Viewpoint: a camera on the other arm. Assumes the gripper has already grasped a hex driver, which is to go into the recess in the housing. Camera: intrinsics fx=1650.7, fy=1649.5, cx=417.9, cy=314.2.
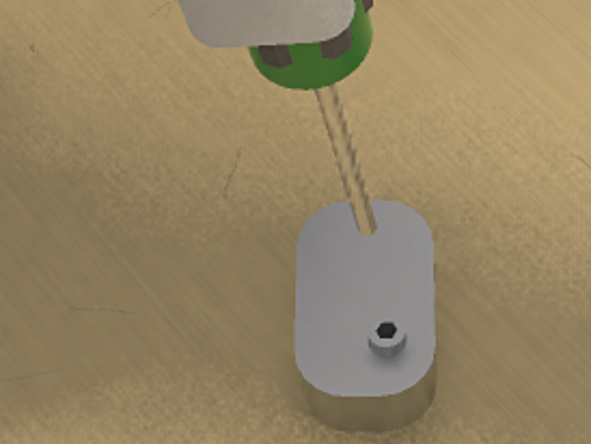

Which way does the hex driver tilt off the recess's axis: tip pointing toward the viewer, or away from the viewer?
Away
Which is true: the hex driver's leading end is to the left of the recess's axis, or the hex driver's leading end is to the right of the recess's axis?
Left
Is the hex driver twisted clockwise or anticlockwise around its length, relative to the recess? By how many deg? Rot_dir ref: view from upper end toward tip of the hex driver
Unclear from this view: probably between 25 degrees clockwise and 8 degrees anticlockwise. A closer look or another angle would help.
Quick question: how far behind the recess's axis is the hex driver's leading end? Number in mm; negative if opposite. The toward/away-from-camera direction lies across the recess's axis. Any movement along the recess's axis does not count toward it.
-2.7
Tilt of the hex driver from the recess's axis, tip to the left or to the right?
Right
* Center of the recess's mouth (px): (386, 329)
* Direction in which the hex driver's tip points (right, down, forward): [0.12, 0.44, 0.89]
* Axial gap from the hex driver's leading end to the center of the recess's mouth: 44.6 mm
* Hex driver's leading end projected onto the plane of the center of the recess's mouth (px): (379, 342)
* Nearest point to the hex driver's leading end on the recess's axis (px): (375, 215)
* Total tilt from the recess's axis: 6 degrees
